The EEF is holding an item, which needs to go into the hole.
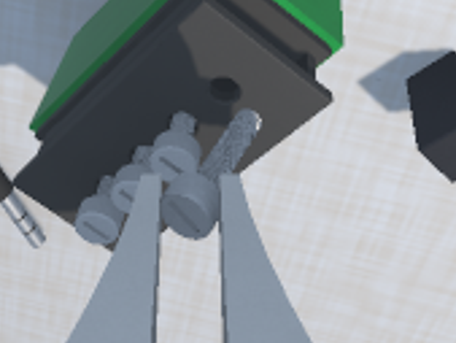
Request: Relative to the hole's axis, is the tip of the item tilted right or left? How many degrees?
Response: right, 18°
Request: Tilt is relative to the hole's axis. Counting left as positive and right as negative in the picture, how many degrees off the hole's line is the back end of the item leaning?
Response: 18°
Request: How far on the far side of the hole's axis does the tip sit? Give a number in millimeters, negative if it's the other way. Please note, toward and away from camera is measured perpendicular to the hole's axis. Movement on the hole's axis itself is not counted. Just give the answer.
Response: -0.9
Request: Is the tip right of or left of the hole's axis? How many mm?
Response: right, 6.9 mm
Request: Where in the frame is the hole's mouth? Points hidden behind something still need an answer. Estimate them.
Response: [223, 90]
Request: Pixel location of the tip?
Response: [249, 119]
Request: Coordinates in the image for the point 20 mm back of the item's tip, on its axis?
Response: [212, 175]
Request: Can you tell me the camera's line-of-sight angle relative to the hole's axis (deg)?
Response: 40°
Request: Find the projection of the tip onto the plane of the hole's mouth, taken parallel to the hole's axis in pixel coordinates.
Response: [252, 92]
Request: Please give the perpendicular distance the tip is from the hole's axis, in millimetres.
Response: 7.0 mm
